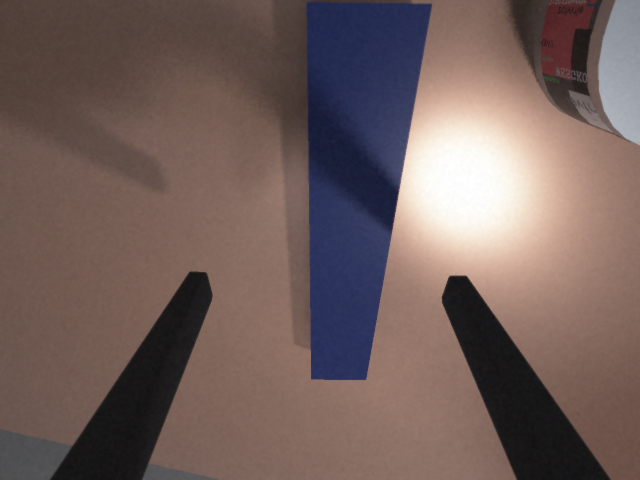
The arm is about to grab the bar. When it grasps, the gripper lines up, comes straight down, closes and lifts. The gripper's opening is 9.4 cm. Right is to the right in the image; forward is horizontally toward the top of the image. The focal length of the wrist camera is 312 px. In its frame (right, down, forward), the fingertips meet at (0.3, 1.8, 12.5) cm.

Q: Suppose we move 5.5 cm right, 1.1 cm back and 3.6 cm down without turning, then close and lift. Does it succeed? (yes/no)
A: no
